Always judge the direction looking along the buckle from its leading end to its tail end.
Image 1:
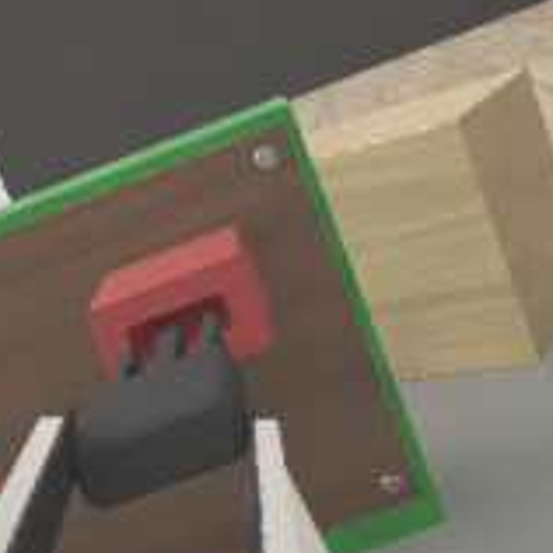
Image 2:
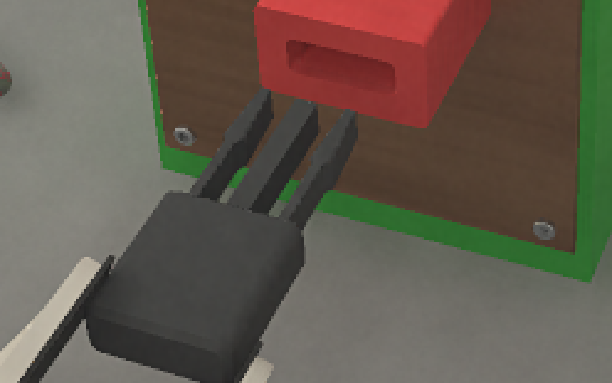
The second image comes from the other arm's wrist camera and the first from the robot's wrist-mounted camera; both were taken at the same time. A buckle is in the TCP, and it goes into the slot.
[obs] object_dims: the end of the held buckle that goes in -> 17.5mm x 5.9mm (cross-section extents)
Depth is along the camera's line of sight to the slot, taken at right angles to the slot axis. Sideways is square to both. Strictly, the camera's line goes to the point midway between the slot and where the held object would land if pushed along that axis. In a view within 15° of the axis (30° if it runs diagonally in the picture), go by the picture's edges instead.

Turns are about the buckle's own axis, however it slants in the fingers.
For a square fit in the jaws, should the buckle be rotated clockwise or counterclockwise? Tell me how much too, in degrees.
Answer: 22 degrees counterclockwise
